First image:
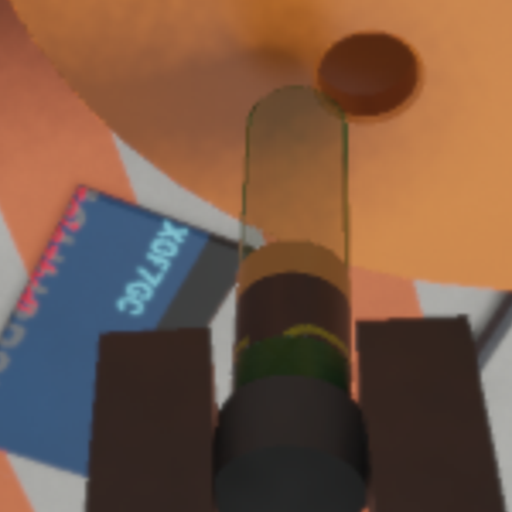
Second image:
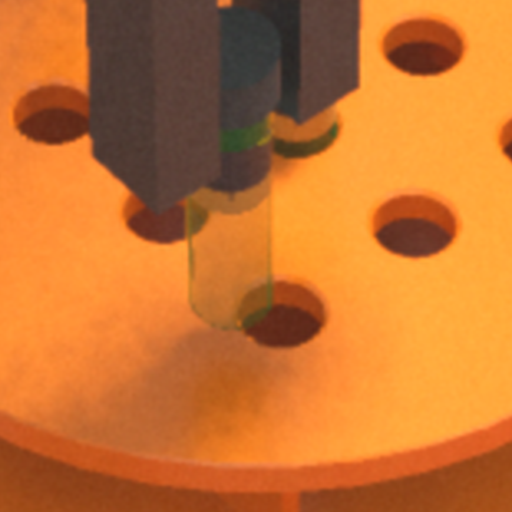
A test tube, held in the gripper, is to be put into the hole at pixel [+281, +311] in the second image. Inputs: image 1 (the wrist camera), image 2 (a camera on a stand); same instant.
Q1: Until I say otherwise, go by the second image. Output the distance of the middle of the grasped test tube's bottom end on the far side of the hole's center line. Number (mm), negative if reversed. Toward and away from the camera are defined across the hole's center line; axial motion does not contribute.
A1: -5.5

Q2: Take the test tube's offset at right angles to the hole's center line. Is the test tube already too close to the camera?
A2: Yes

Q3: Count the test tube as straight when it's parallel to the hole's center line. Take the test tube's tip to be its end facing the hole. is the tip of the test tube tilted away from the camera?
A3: yes

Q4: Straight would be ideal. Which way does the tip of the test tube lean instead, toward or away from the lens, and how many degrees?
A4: Away from the lens, 5°
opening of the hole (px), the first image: [368, 78]
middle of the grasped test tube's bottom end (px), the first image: [297, 121]
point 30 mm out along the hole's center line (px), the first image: [392, 240]
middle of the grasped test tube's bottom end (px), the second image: [231, 299]
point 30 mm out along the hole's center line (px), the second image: [281, 156]
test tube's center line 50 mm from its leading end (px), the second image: [227, 58]
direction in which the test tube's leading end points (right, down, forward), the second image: [0.04, 0.76, 0.65]
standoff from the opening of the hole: 8.5 mm
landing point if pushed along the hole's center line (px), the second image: [231, 341]
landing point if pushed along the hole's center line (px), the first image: [294, 80]

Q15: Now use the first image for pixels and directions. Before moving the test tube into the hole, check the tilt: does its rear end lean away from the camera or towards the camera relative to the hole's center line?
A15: away

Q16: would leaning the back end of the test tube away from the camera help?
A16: no
